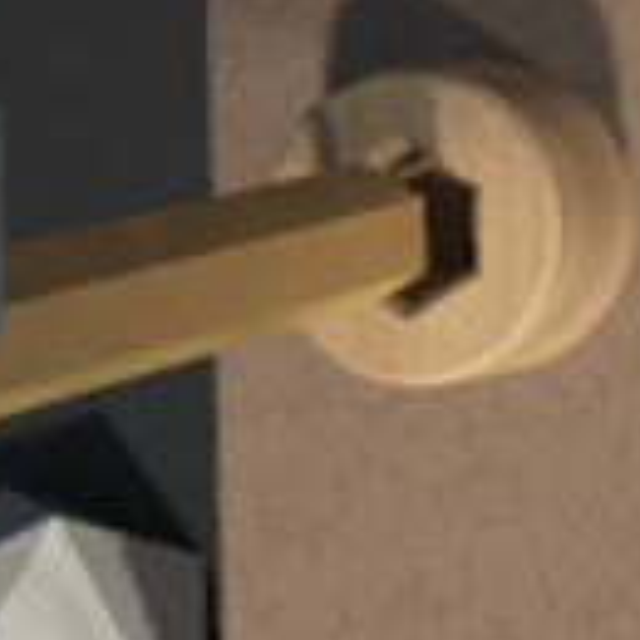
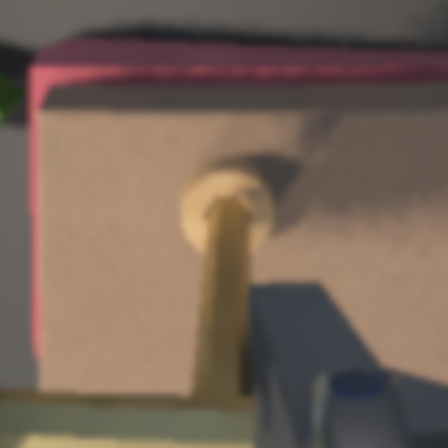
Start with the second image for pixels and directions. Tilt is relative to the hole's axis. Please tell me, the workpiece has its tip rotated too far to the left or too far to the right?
Too far to the right.
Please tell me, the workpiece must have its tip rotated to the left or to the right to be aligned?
To the left.
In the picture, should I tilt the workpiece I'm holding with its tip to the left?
Yes
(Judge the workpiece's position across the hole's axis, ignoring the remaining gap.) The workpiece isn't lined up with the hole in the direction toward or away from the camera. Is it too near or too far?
Too near
